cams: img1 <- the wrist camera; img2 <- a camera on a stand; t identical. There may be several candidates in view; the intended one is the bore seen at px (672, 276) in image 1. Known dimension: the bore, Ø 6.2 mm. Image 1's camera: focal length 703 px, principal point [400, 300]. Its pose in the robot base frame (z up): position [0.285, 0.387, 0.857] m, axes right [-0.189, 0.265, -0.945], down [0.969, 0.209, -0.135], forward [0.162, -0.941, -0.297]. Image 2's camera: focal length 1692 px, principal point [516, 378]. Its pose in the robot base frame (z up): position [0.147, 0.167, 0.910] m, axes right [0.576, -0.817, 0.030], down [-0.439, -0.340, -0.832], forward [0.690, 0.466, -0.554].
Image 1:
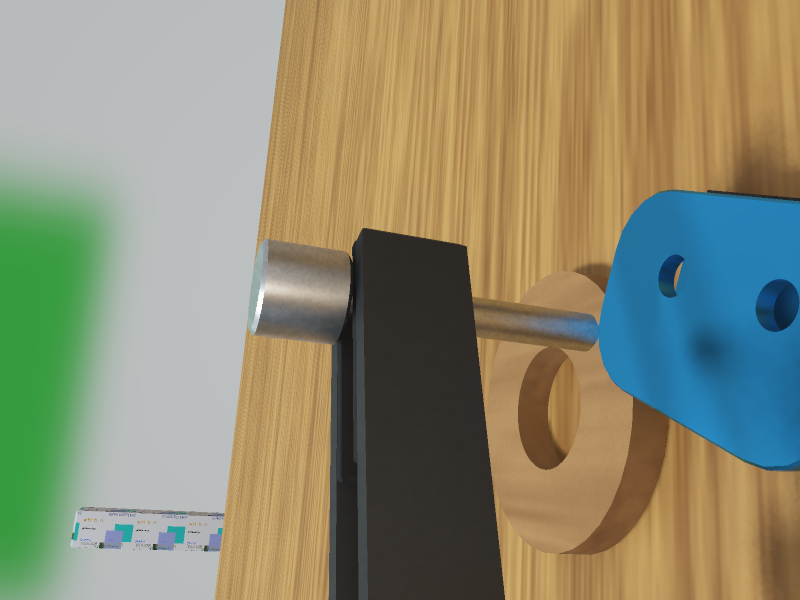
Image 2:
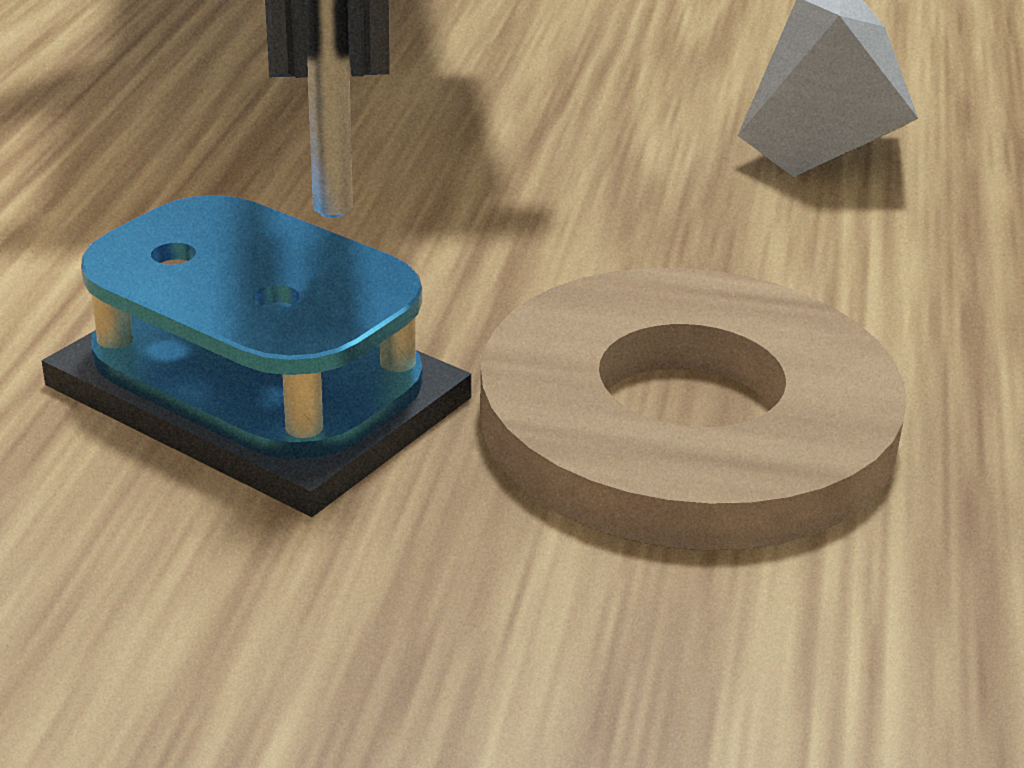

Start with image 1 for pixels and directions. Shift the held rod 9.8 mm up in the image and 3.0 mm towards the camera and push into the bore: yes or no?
Yes. It's already straight, so go ahead.
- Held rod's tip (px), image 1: [592, 333]
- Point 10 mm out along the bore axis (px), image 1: [612, 265]
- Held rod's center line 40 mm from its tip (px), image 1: [317, 294]
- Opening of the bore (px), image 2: [276, 296]
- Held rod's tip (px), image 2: [333, 211]
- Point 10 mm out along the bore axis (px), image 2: [272, 231]
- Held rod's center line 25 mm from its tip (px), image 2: [327, 37]
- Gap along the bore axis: 9.3 mm
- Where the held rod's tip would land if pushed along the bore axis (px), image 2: [335, 271]
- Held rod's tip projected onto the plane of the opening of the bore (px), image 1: [647, 341]
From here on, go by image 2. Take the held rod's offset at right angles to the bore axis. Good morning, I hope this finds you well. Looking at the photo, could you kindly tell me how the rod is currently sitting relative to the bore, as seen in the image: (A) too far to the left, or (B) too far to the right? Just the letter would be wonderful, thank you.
B
